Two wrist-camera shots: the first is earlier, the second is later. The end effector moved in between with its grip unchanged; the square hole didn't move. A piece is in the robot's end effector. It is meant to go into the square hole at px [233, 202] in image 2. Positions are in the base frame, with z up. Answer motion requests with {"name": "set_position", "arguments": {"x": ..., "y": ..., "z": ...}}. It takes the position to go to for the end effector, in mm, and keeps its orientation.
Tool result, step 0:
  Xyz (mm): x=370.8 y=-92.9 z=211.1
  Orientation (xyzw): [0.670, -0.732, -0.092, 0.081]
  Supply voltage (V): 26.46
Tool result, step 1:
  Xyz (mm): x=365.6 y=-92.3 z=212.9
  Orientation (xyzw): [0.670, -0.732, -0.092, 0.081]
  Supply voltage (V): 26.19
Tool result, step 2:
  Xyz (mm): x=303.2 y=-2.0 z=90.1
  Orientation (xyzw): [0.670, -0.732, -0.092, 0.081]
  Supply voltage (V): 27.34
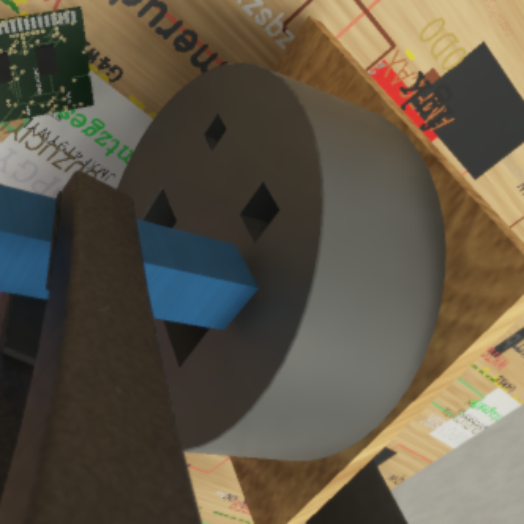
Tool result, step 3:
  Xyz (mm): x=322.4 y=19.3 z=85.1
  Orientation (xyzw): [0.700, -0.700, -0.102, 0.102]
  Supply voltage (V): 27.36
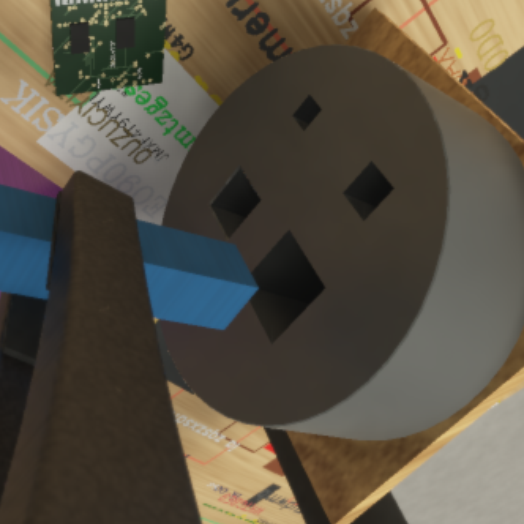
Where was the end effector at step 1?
x=365.6 y=-92.3 z=212.9
